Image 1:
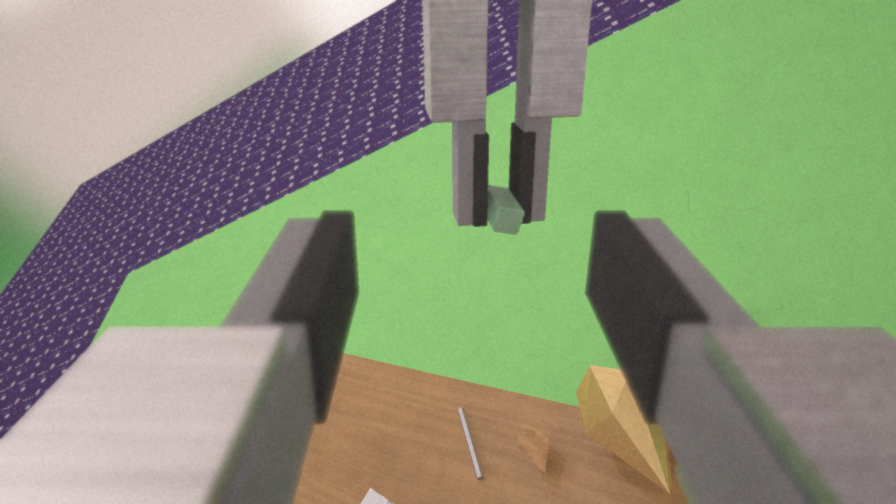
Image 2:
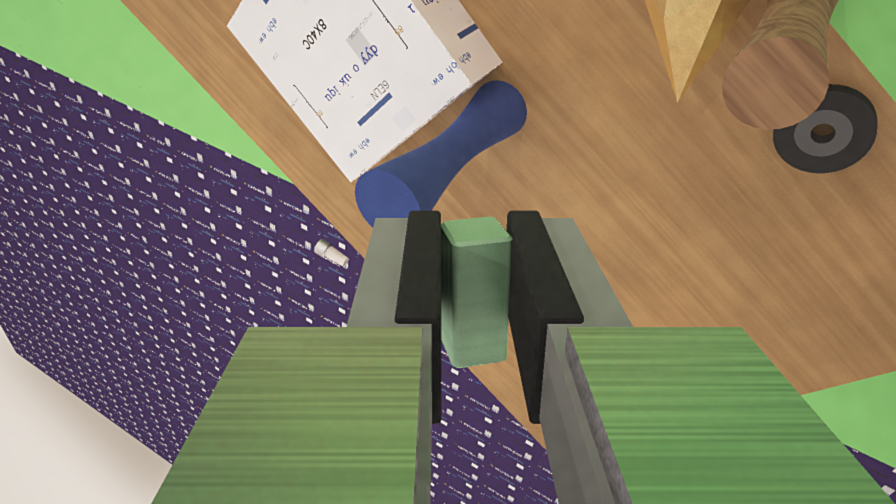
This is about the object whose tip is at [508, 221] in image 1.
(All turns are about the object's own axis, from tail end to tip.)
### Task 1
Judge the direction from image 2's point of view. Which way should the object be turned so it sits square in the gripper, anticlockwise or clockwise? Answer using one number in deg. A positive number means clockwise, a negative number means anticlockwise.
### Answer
13

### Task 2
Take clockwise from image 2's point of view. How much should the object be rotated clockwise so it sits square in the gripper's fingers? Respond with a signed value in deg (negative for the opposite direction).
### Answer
13
